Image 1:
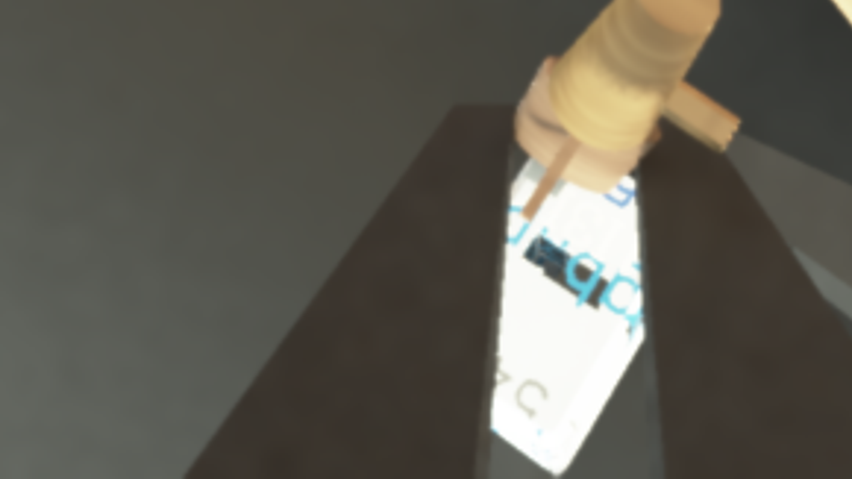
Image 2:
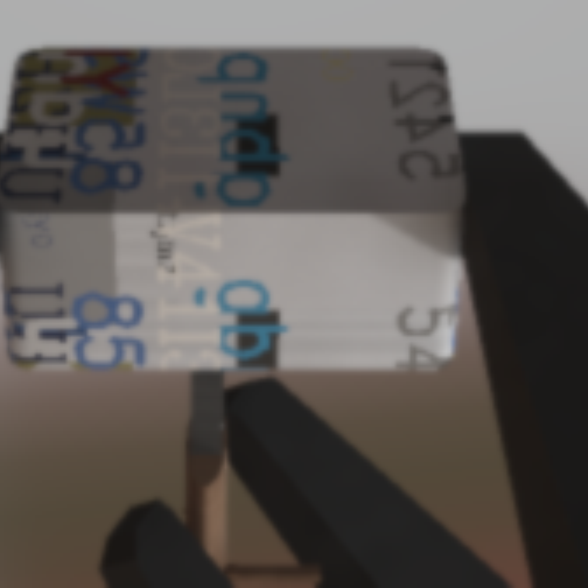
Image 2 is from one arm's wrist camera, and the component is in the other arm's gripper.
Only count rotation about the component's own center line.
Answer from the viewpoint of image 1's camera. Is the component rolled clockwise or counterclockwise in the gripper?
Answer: Clockwise
